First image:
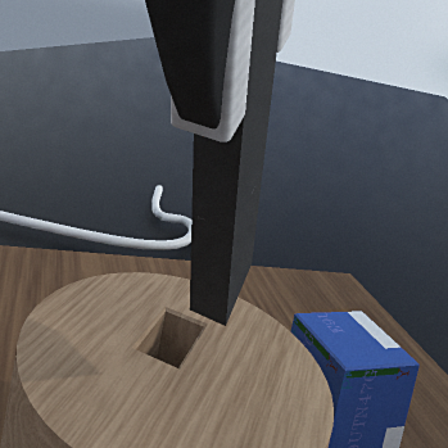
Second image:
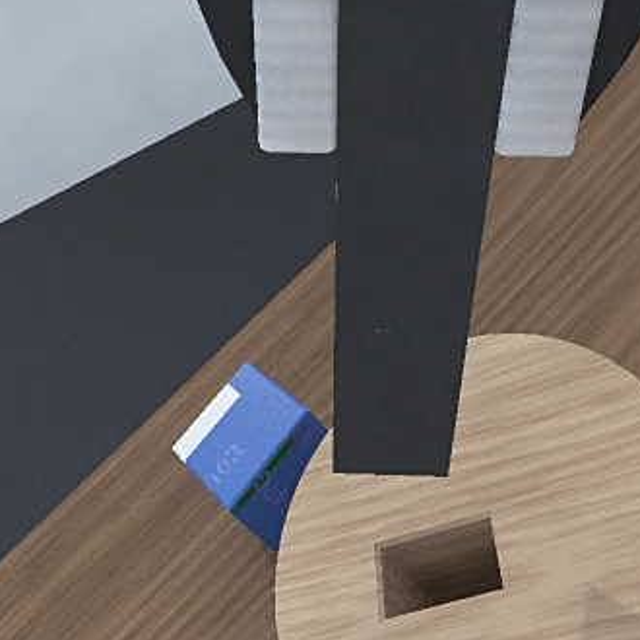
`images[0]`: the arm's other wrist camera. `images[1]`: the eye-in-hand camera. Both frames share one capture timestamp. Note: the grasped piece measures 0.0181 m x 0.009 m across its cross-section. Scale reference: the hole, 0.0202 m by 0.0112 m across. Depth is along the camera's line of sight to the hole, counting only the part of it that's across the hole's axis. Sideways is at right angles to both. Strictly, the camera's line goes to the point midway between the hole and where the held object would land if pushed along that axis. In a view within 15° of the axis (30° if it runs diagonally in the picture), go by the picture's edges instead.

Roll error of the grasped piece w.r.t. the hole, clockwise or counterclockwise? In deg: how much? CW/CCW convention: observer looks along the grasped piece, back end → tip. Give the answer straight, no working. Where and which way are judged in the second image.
2° clockwise
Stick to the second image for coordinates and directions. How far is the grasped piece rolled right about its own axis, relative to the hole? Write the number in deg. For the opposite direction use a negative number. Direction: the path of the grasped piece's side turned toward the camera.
-2
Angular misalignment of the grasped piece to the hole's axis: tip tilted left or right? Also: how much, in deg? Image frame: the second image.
24° left
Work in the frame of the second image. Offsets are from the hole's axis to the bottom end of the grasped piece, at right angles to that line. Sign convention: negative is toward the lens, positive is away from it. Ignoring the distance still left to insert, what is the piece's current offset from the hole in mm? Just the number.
7.7
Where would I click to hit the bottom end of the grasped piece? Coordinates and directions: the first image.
(221, 286)
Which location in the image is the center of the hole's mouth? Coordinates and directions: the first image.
(171, 335)
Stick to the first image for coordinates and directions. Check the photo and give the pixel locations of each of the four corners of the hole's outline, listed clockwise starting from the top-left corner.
(166, 308), (204, 324), (178, 366), (135, 347)
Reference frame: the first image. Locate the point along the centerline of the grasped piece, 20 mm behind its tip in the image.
(225, 232)
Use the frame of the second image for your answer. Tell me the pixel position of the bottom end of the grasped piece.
(388, 449)
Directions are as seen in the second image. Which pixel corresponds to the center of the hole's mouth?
(436, 565)
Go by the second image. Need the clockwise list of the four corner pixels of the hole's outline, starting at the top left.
(378, 546), (488, 515), (501, 586), (383, 617)
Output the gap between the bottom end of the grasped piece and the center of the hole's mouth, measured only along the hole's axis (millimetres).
17.9
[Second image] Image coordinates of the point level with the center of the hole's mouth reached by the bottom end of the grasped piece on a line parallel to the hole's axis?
(436, 502)
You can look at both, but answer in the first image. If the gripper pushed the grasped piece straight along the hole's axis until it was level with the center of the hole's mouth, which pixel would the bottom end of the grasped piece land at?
(208, 354)
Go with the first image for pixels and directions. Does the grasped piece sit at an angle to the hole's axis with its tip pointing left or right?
right
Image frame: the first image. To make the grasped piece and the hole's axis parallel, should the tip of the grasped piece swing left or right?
left
